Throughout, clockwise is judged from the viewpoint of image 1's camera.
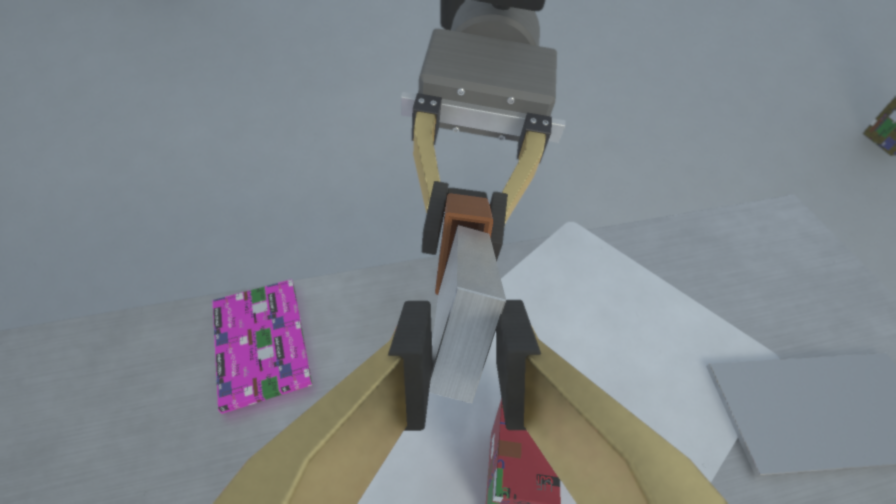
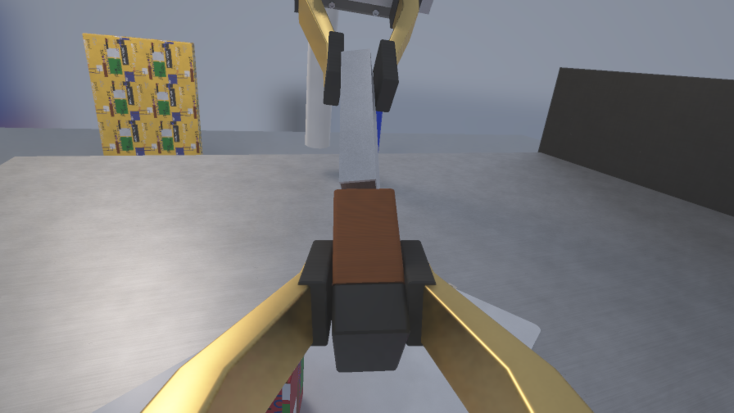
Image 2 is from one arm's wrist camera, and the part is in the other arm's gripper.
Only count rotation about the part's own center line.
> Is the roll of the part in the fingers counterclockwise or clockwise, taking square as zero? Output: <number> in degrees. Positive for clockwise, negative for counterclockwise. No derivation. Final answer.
17
